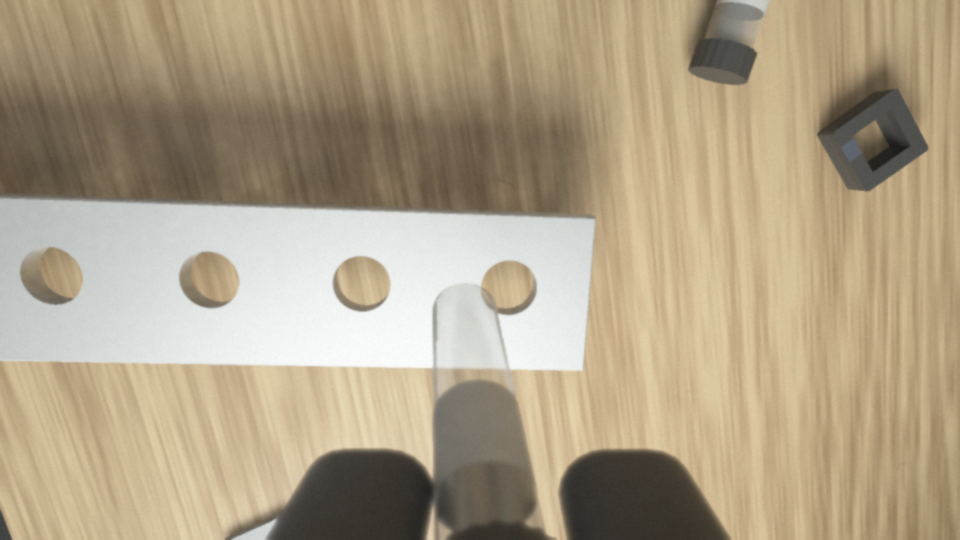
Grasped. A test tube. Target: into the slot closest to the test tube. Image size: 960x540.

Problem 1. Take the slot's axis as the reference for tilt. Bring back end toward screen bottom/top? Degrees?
Toward screen top, 14°
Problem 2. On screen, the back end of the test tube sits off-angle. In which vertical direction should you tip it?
Up
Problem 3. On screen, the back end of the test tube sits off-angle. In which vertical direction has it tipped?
Down
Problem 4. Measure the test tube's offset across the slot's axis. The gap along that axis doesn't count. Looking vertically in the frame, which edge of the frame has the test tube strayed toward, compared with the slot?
The top edge
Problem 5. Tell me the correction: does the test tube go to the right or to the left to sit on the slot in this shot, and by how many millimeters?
To the right, 10.0 millimeters
